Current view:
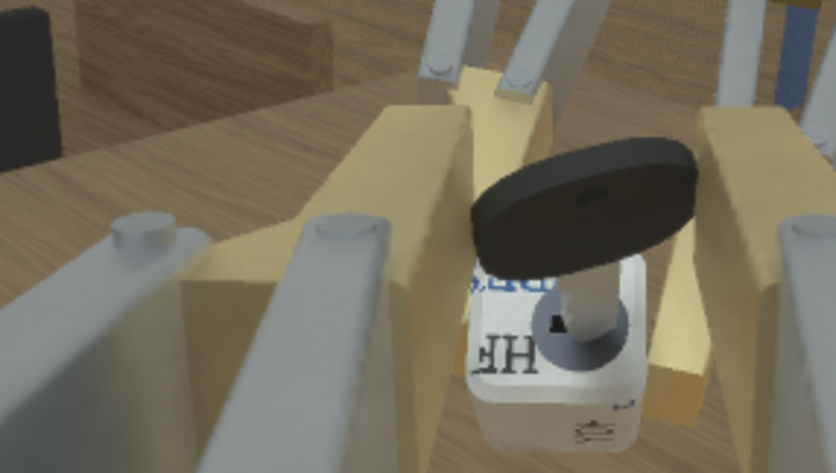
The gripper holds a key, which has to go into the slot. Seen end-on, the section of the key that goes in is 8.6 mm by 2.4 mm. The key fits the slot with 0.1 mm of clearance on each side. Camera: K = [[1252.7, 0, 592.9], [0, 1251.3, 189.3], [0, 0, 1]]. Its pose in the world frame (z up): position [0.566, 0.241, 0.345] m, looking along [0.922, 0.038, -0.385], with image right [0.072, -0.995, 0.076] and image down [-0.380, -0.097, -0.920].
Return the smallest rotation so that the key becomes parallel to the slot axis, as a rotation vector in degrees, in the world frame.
[0, 0, 0]
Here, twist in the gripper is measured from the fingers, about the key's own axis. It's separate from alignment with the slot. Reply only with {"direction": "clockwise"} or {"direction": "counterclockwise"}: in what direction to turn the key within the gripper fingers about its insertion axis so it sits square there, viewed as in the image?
{"direction": "clockwise"}
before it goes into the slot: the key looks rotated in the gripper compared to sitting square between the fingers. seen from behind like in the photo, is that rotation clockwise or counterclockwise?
counterclockwise
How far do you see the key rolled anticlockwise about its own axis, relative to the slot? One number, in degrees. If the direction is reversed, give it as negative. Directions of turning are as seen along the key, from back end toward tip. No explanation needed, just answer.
17
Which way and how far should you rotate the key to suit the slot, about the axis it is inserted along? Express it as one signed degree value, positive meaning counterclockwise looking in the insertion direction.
-17°
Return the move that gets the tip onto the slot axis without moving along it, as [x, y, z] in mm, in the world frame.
[1.2, 1.0, 1.1]
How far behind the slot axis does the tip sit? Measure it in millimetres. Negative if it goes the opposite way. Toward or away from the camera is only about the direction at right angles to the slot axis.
-1.7
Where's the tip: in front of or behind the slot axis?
in front
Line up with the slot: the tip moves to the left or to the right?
left
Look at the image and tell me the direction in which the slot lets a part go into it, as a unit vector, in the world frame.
[0.67, 0.00, -0.74]
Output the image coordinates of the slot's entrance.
(580, 324)
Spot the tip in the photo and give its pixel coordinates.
(585, 333)
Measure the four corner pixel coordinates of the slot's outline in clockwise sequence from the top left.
(550, 315), (609, 316), (609, 333), (550, 332)
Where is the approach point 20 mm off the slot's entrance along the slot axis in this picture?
(579, 276)
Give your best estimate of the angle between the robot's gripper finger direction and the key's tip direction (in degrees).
43
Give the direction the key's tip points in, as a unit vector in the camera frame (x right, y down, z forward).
[-0.01, 0.42, 0.91]
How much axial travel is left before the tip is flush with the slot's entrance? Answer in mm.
0.9 mm
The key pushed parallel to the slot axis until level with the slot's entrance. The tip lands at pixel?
(585, 335)
